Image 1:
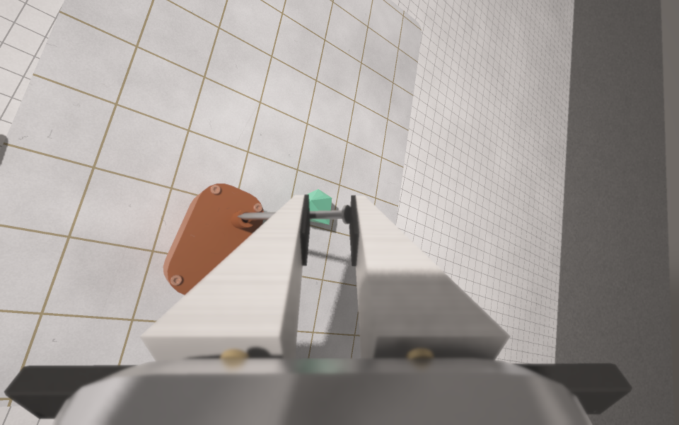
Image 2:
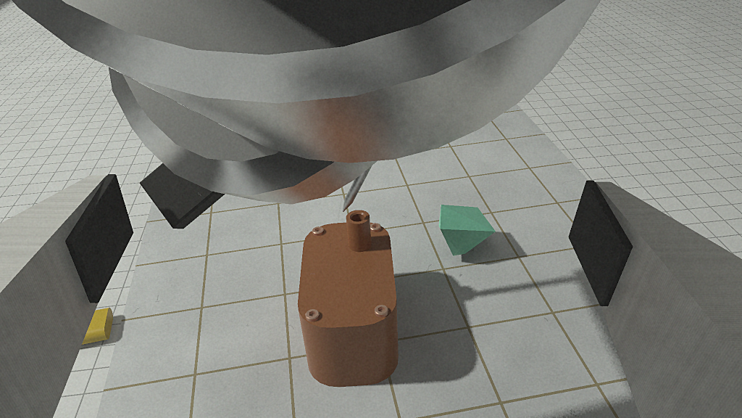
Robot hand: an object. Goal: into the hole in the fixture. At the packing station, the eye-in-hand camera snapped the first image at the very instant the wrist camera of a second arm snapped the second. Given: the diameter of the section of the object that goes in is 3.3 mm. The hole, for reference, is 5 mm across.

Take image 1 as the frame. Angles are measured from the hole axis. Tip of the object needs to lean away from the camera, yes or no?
Yes

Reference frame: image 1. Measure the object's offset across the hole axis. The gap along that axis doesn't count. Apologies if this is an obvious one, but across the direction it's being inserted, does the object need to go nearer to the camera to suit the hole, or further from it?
further

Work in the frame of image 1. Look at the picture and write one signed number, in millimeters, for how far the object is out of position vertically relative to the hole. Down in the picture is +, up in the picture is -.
-1.8 mm

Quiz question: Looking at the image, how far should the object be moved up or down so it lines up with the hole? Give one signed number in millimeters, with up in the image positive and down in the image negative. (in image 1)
-1.8 mm

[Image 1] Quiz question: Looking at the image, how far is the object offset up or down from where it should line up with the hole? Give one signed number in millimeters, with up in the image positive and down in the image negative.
+1.8 mm

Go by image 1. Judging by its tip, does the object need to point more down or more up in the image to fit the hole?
down

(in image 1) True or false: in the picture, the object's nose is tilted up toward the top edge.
True
